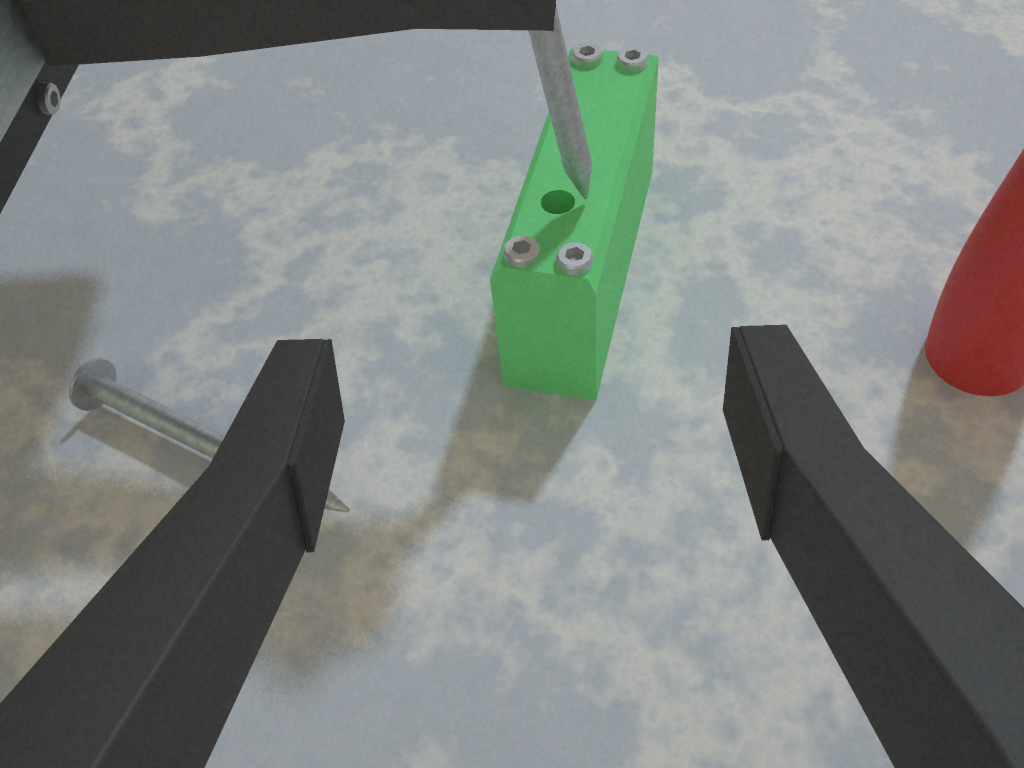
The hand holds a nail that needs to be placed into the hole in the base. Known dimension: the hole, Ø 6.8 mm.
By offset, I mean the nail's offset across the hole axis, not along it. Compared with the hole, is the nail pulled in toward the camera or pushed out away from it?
Pulled in

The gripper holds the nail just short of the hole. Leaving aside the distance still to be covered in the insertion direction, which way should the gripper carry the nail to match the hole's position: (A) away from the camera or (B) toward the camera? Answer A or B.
A

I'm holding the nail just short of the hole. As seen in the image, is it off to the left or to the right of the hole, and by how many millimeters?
To the right, 5.4 mm

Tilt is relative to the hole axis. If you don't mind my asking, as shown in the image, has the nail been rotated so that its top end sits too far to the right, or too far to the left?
Its top end sits 9.5° too far to the left.
